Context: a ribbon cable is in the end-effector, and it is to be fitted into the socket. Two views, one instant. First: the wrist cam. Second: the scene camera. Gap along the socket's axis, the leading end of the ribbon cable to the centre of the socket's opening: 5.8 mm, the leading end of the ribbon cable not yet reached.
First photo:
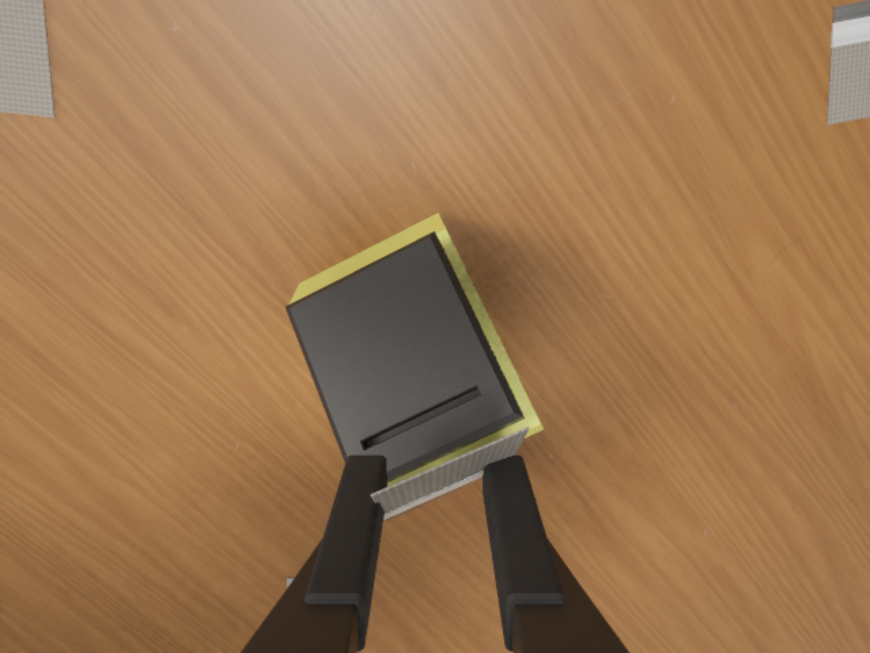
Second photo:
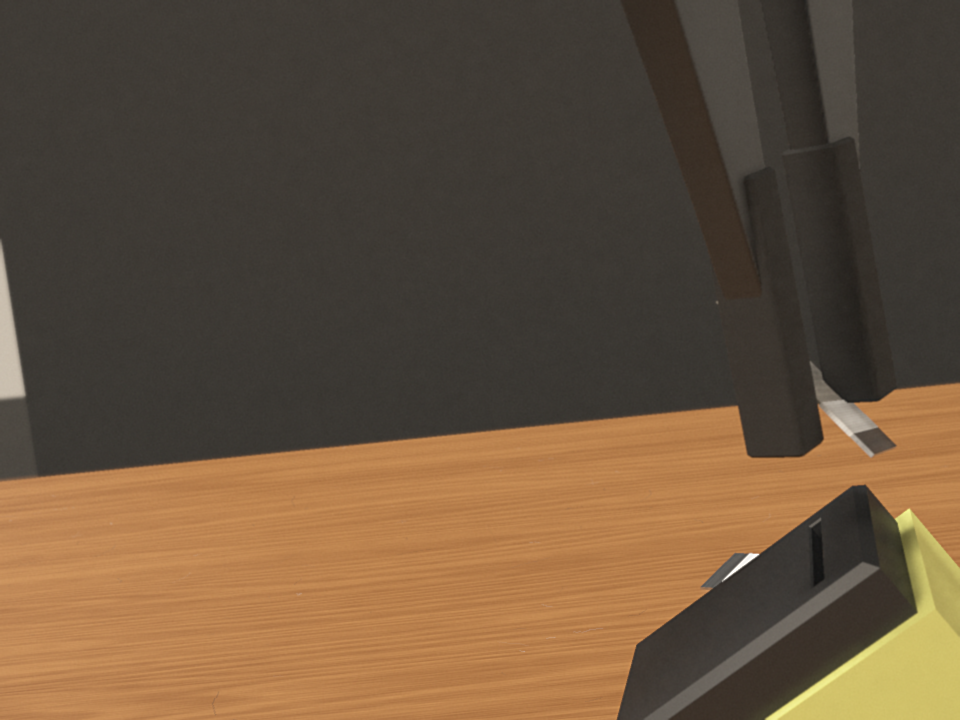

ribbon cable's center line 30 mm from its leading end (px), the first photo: [451, 461]
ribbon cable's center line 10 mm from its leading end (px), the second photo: [835, 402]
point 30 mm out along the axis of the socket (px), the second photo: [685, 396]

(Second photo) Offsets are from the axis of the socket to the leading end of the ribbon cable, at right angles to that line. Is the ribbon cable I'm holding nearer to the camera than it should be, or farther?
It's nearer than it should be.

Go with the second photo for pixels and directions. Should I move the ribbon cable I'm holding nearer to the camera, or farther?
I should move it farther.
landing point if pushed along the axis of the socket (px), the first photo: [452, 491]

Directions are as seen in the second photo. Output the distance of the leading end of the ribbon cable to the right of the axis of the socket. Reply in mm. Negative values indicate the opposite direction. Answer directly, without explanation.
16.9

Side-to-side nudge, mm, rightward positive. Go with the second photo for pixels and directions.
-16.9 mm
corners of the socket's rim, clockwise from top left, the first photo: [361, 441], [476, 386], [479, 394], [364, 449]

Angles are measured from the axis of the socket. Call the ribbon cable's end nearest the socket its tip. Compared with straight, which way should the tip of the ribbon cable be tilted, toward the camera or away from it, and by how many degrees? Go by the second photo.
Away from the camera, 16°

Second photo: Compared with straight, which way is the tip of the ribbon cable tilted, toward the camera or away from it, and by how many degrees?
Toward the camera, 16°
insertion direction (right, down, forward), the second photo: [0.65, 0.76, 0.02]
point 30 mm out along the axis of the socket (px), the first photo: [381, 408]
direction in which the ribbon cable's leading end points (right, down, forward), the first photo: [0.00, 0.42, 0.91]

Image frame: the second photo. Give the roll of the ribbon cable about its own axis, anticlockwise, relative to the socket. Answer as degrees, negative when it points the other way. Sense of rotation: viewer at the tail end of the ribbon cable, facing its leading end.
0
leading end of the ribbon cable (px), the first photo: [447, 493]
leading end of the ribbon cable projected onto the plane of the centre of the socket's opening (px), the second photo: [910, 482]
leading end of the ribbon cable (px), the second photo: [884, 451]
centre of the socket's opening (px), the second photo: [816, 551]
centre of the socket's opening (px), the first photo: [419, 418]

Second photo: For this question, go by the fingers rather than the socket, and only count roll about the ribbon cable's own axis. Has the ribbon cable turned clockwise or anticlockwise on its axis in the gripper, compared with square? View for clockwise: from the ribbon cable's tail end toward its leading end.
anticlockwise
